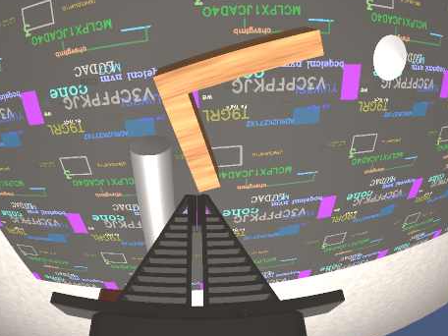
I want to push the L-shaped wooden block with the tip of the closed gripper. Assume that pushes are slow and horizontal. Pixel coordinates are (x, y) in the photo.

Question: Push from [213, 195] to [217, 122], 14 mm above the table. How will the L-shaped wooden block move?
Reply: It slides along with almost no turn.
